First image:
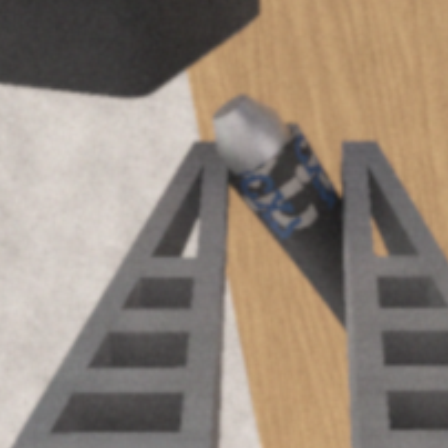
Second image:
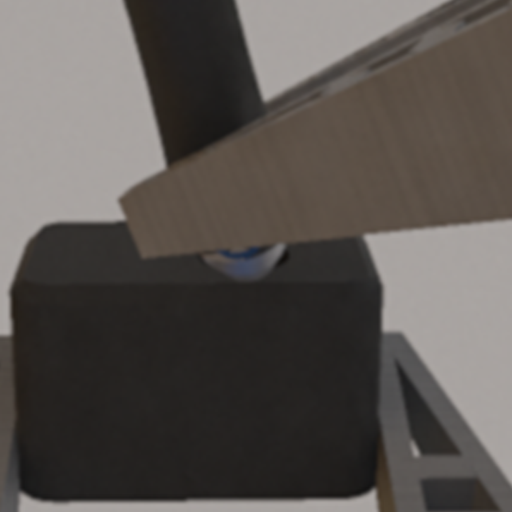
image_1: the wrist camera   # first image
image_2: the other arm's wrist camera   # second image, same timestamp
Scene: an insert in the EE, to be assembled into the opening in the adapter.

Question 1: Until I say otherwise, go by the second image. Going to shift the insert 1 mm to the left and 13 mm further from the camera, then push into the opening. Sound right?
No. Tilt the insert's rear end 10° to the right and 31° further from the camera, pivoting on its tip. Then make that move, and guide it straight in.
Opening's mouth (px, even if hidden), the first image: (125, 62)
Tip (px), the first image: (229, 106)
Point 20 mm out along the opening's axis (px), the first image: (131, 214)
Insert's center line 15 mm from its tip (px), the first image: (297, 203)
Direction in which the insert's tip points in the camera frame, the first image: [-0.53, -0.80, -0.26]
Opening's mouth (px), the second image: (243, 255)
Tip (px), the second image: (249, 260)
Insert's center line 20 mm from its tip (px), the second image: (210, 113)
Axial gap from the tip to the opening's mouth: 4 mm
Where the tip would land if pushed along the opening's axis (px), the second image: (249, 301)
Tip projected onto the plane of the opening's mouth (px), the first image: (229, 73)
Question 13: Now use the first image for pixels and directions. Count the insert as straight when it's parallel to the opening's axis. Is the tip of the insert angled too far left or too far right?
Too far left
